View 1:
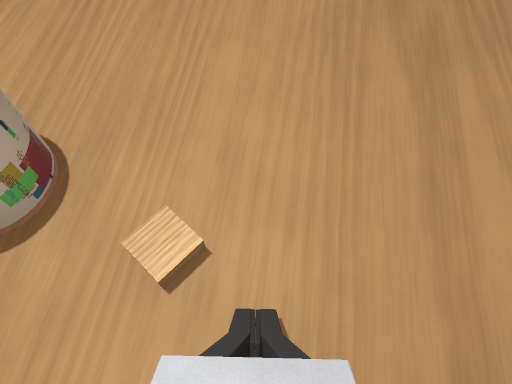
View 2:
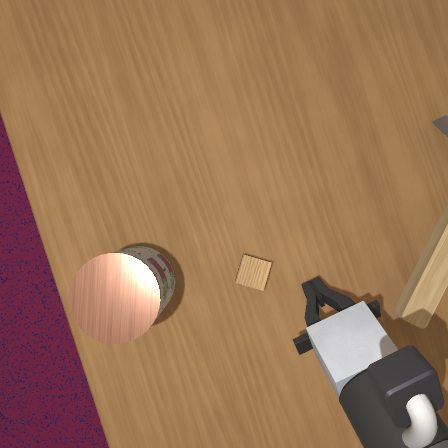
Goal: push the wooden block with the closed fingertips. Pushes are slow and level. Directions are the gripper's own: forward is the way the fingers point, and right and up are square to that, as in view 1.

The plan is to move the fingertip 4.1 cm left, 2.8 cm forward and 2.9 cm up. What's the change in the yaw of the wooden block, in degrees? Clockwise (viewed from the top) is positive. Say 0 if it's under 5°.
-26

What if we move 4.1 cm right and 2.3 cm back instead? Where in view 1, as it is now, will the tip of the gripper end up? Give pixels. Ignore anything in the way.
(352, 360)

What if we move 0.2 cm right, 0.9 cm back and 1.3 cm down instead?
(259, 359)
